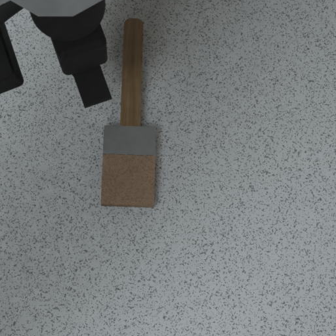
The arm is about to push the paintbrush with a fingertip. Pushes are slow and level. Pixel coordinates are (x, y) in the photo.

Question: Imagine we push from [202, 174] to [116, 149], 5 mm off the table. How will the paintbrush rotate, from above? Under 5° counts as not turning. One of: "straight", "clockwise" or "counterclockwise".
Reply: clockwise

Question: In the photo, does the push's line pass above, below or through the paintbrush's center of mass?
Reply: Below it

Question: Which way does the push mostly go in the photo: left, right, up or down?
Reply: left
